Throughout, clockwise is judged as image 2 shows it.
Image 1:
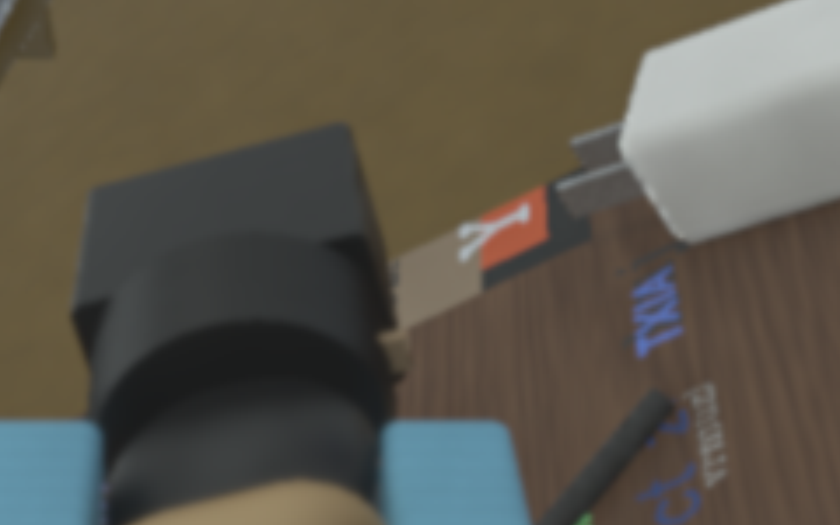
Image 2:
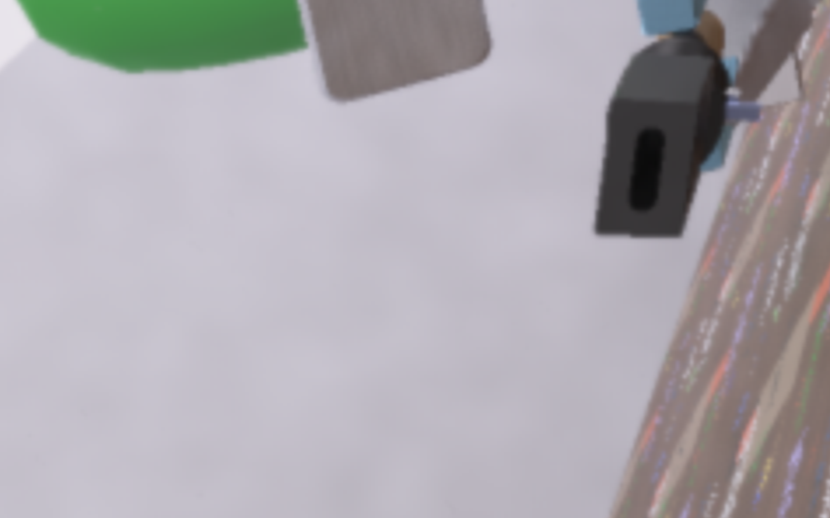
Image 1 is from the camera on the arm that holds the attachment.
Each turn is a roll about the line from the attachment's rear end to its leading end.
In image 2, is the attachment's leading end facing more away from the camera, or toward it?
Toward

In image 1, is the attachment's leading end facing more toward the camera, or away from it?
Away

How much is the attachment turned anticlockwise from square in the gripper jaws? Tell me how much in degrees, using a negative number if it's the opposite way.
-16
